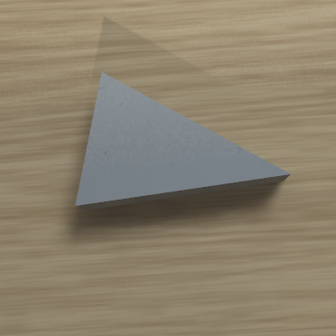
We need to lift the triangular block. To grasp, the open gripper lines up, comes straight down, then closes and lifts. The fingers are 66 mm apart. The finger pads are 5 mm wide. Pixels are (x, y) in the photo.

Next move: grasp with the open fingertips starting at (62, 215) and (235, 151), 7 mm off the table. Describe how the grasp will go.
A finger hits the triangular block on the way in.
